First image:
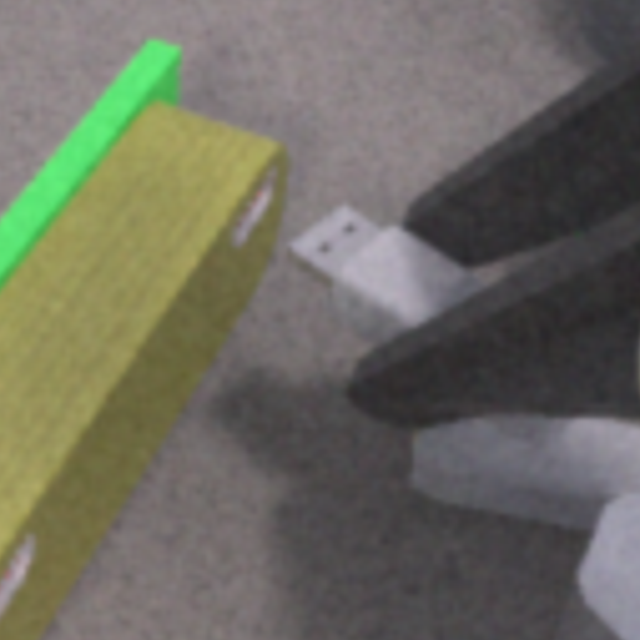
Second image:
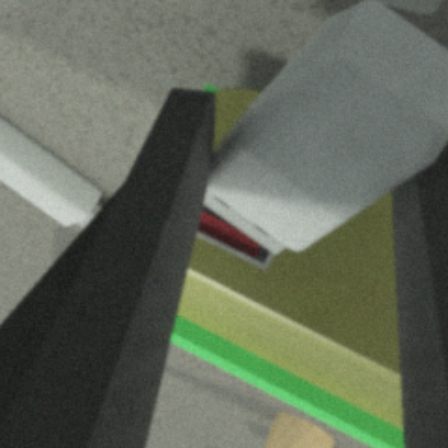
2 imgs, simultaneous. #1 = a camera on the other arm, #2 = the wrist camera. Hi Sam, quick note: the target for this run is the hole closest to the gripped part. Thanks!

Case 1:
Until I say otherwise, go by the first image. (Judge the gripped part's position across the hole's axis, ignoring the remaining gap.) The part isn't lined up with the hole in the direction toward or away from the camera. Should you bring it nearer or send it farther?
Farther

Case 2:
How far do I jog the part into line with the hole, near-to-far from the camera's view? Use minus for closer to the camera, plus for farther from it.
+2.3 mm

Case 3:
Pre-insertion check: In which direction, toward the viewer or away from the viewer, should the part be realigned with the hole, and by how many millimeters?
Away from the viewer, 2.3 mm

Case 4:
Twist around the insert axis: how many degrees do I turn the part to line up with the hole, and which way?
3°, counterclockwise

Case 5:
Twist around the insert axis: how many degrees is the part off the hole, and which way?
3°, clockwise

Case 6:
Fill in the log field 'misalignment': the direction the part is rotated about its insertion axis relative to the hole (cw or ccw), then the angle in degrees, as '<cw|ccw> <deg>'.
cw 3

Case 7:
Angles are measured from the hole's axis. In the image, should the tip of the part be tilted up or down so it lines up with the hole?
down

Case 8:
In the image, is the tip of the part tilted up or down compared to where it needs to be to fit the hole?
up

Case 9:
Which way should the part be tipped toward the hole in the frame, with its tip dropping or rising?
dropping

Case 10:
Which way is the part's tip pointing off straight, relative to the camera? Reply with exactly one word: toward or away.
away

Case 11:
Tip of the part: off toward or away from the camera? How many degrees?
Away, 9°

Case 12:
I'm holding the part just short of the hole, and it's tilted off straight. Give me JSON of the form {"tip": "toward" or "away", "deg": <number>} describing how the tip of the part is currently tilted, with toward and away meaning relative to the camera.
{"tip": "away", "deg": 9}
